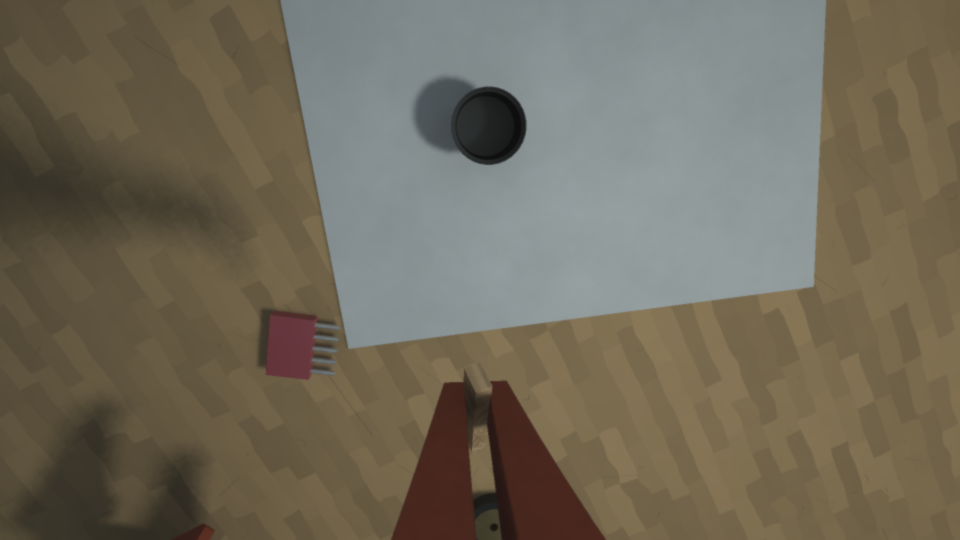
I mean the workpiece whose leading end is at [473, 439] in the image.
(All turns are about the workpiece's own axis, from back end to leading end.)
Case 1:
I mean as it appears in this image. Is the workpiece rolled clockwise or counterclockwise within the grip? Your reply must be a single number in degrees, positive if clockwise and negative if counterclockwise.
-22

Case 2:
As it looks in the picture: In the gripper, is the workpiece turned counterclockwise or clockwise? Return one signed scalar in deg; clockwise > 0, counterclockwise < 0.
-22

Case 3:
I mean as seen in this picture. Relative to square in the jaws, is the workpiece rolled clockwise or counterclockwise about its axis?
counterclockwise
